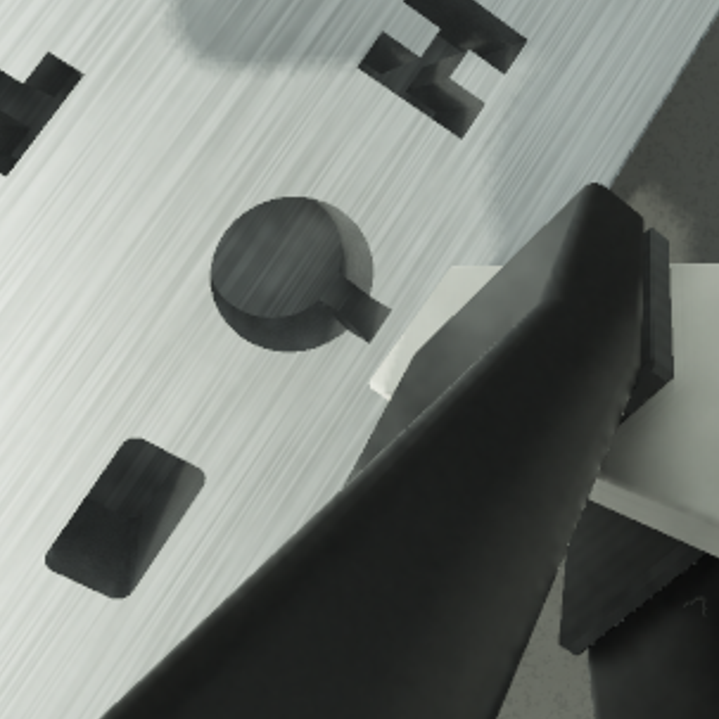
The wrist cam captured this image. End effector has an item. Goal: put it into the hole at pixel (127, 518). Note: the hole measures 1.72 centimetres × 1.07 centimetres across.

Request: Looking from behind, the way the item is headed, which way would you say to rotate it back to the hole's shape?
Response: Counterclockwise.

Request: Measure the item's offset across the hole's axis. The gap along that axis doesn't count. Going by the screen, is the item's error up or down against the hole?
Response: The error is up on the screen.

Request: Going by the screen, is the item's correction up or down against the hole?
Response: The correction is down on the screen.

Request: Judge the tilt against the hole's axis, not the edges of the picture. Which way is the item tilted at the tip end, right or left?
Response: Left

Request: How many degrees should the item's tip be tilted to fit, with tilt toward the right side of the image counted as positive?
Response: 5°

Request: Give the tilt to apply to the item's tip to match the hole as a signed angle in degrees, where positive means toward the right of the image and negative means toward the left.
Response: +5°

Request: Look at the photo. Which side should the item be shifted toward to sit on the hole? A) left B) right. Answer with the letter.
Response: A

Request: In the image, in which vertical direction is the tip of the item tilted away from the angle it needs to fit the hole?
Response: Down

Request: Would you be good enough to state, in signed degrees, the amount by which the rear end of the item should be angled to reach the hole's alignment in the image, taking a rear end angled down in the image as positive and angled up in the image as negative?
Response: +5°

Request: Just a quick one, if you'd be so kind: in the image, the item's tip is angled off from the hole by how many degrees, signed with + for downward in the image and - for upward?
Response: +5°
